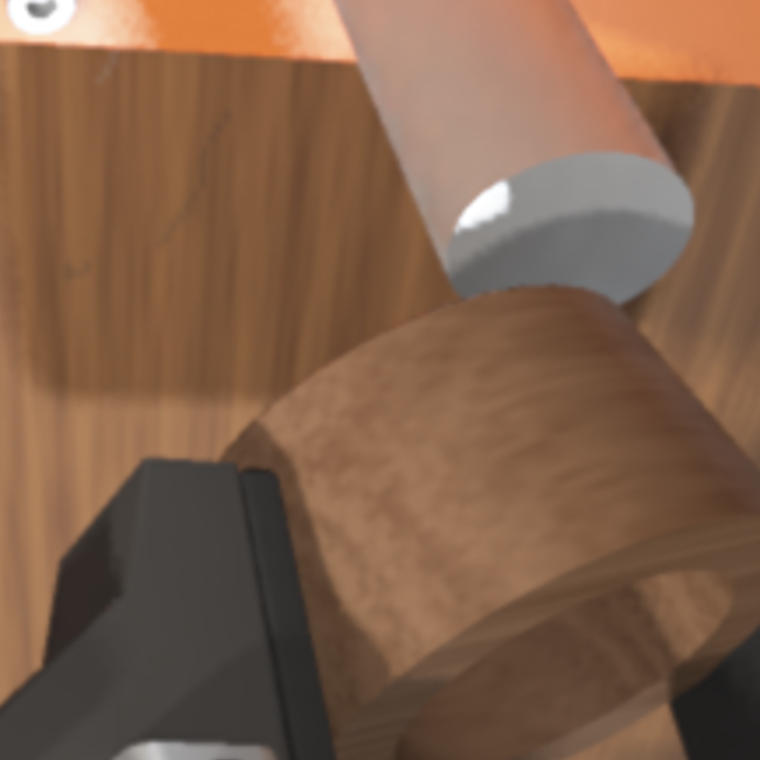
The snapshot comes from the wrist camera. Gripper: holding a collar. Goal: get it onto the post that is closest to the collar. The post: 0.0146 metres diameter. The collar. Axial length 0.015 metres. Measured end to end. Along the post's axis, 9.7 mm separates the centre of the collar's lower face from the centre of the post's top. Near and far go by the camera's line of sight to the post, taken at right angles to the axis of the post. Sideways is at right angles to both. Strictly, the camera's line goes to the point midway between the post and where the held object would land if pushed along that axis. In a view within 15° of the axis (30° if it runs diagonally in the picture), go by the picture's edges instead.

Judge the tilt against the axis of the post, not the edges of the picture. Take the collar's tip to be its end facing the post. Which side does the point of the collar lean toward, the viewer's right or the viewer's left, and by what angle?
The viewer's left, 13°
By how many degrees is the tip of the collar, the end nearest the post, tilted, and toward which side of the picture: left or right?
13° to the left
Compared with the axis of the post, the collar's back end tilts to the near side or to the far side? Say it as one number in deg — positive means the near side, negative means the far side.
-13
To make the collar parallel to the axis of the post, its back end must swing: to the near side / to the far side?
near side
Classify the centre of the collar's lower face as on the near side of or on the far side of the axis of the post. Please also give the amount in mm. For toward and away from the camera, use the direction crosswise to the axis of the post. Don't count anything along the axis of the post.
far side, 1.3 mm
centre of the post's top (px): [568, 241]
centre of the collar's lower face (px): [405, 447]
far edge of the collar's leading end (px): [442, 533]
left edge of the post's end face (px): [450, 282]
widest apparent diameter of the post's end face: 255 px
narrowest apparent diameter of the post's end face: 159 px
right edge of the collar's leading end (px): [625, 321]
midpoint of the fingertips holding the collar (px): [470, 538]
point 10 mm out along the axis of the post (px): [632, 366]
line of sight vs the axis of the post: 49°
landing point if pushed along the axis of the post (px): [363, 326]
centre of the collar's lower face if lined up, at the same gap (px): [630, 362]
